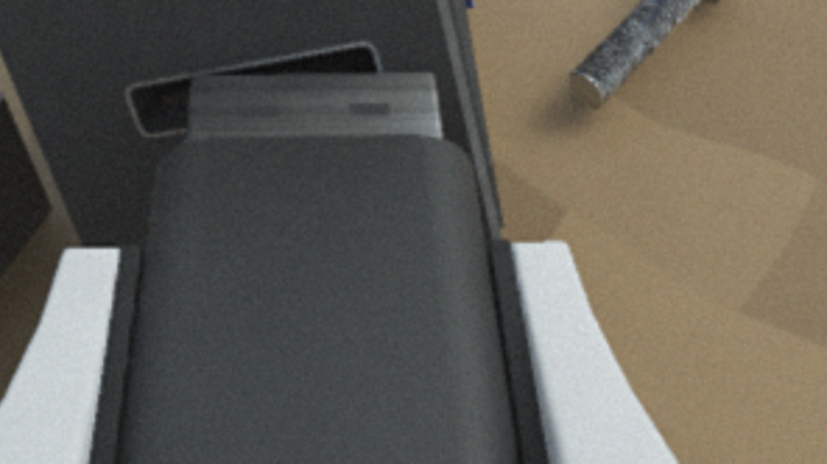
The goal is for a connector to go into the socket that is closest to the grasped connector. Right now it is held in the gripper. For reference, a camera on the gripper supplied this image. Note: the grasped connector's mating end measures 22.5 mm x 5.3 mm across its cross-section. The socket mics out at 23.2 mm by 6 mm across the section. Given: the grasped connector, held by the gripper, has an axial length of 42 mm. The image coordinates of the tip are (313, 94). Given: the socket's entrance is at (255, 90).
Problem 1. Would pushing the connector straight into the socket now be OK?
No. Turn the connector 12° counterclockwise, as seen from its tail end. Shift the connector 5.4 mm left. Then guide it straight in.
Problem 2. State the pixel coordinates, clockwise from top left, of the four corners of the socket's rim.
(126, 88), (370, 43), (383, 92), (144, 135)
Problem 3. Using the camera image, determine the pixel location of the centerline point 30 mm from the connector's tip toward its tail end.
(317, 380)
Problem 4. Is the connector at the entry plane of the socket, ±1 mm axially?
Yes
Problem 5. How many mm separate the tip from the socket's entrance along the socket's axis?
0.1 mm
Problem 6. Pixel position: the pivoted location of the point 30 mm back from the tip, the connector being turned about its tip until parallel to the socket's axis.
(317, 380)
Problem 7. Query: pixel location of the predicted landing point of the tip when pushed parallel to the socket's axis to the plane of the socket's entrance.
(313, 93)
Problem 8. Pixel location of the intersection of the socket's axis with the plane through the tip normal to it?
(255, 91)
